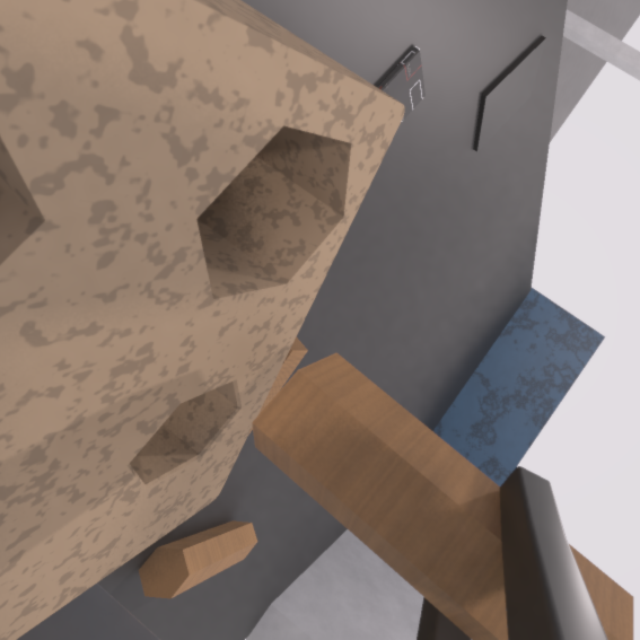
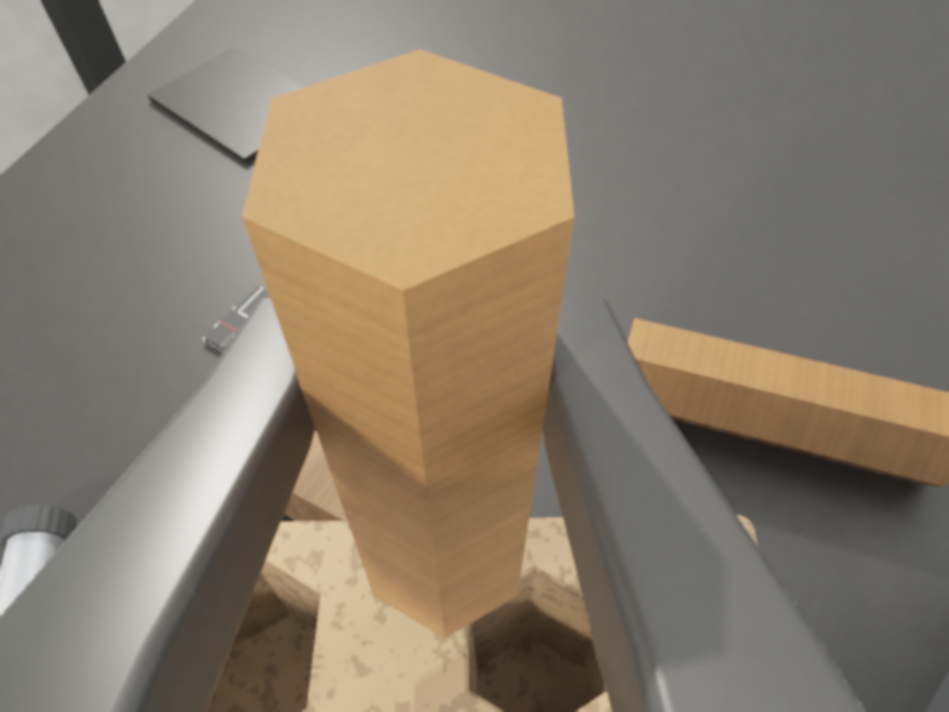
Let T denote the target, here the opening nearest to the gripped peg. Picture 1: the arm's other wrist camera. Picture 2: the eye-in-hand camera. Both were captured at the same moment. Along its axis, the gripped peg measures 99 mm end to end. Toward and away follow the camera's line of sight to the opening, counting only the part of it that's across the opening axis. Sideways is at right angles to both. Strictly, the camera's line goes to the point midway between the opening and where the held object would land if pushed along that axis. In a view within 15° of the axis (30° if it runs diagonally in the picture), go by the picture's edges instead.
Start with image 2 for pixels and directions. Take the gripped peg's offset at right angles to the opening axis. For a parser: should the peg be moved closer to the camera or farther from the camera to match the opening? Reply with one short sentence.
It should be moved closer to the camera.
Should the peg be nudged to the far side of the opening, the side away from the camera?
No
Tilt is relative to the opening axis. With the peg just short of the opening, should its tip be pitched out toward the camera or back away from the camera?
Out toward the camera
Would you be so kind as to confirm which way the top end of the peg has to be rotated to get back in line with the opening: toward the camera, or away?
Away
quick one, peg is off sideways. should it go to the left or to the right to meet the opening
to the right
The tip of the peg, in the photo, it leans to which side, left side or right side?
left
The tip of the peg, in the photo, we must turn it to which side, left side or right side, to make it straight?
right
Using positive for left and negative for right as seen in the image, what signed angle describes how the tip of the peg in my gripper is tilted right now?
2°
